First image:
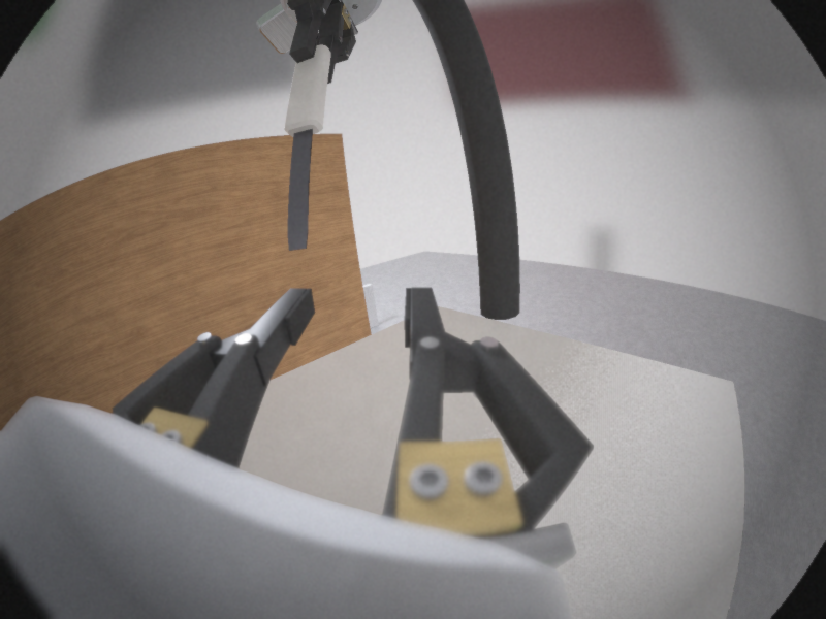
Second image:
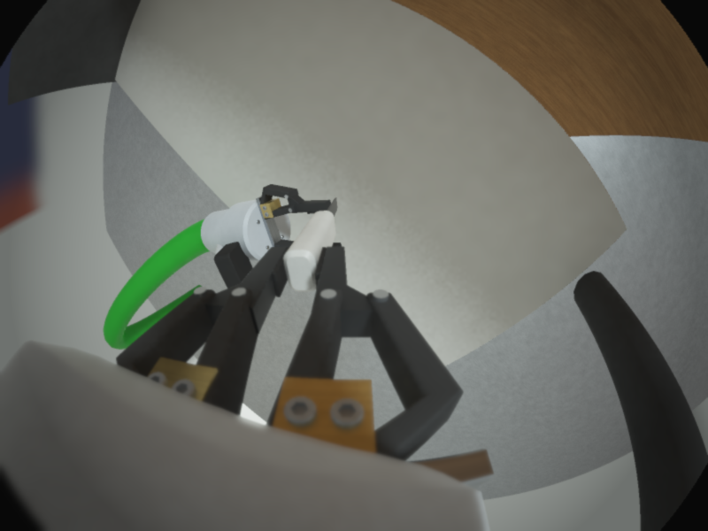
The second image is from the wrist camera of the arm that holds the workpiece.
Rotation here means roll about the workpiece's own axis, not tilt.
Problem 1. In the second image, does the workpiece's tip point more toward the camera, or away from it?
away
